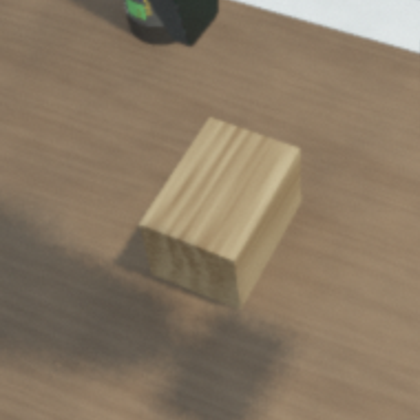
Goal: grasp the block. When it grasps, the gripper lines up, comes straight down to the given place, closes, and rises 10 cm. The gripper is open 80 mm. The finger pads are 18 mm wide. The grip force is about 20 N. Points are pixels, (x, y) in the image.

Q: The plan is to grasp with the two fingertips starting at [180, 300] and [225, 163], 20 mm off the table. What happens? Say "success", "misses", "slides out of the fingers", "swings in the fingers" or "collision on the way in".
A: collision on the way in
